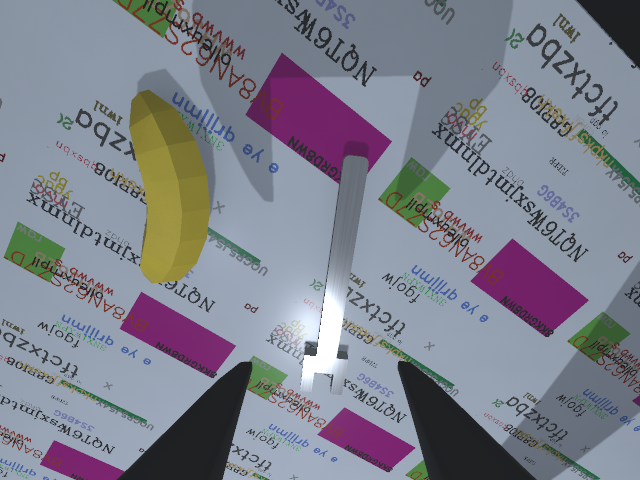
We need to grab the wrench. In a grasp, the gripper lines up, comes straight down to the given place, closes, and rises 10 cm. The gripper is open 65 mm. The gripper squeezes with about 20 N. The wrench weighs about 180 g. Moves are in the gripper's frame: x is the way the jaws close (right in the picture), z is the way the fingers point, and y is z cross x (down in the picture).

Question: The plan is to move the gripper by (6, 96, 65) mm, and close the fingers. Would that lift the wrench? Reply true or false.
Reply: false

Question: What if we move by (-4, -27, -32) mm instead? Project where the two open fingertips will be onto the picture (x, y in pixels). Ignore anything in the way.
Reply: (209, 368) and (414, 368)

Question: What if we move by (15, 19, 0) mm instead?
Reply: (287, 398) and (426, 398)
